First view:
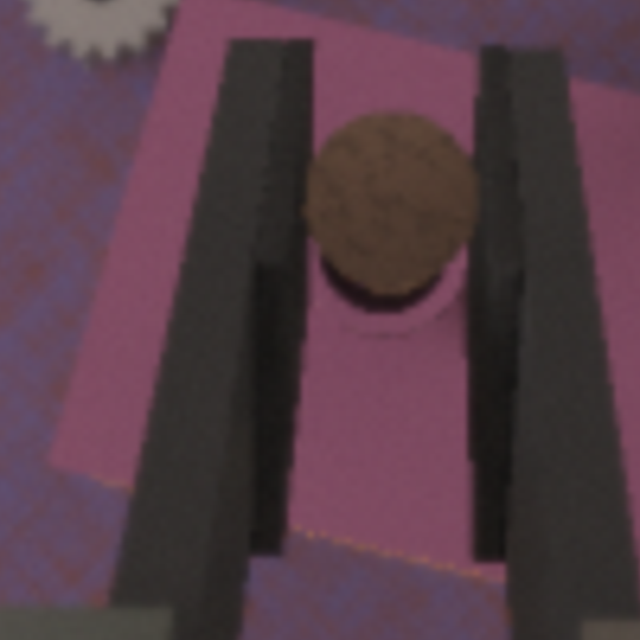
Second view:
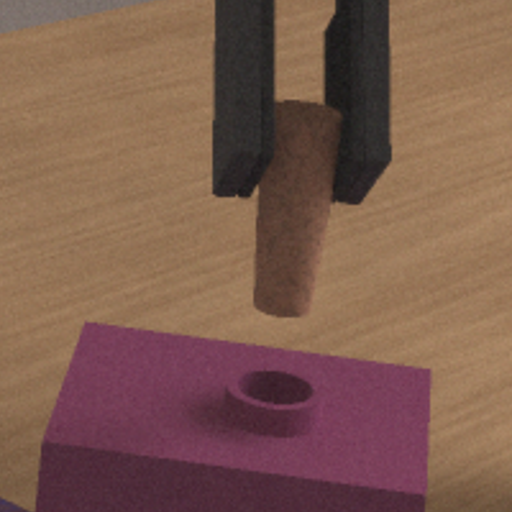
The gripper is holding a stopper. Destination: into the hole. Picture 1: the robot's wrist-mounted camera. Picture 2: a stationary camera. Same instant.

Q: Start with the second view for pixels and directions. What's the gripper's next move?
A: It's lined up and straight, so slide it straight in.
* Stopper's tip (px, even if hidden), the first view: [388, 232]
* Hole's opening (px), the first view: [383, 246]
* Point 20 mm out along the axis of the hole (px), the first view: [384, 225]
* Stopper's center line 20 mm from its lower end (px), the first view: [390, 212]
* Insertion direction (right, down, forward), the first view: [-0.03, 0.28, 0.96]
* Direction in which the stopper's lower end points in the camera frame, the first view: [-0.03, 0.26, 0.97]
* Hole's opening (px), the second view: [274, 387]
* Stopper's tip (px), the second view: [282, 306]
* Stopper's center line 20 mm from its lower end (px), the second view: [295, 187]
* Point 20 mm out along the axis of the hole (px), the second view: [288, 271]
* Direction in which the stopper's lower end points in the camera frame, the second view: [-0.10, 0.98, 0.19]
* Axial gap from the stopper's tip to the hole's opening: 13.9 mm
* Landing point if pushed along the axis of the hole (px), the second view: [272, 387]
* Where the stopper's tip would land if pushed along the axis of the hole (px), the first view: [388, 246]
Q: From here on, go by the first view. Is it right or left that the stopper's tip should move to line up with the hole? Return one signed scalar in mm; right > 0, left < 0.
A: -0.4
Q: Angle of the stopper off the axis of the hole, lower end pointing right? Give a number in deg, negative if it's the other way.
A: 0
